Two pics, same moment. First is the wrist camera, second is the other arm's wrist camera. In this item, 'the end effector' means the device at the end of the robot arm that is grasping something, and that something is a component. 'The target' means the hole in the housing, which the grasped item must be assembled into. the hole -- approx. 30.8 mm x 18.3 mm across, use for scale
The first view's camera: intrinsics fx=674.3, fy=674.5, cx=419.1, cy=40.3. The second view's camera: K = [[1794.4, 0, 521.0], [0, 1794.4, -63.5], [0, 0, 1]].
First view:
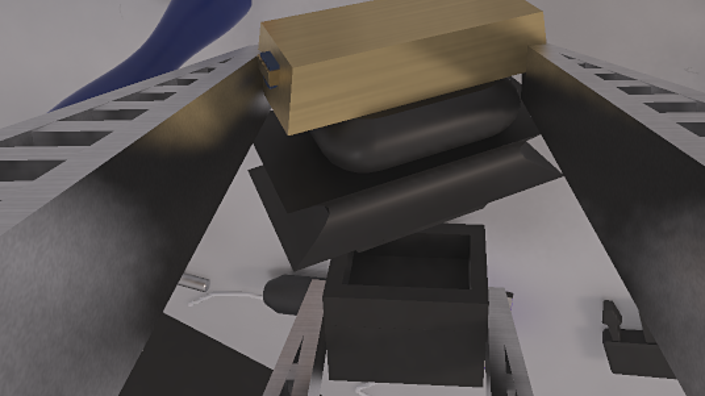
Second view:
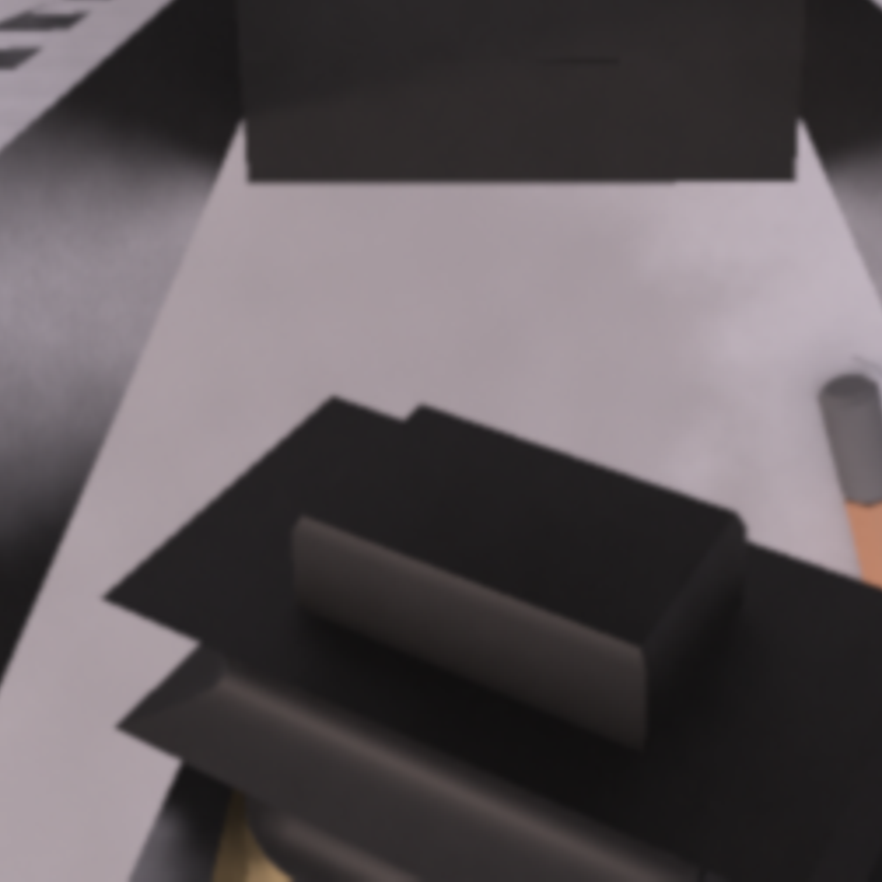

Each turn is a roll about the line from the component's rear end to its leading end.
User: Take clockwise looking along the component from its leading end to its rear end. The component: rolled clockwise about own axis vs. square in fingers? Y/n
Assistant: Yes
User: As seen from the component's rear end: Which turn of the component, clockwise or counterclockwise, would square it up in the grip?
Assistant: Clockwise
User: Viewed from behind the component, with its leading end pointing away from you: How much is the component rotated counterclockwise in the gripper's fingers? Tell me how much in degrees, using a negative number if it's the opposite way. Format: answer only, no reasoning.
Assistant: 25.2
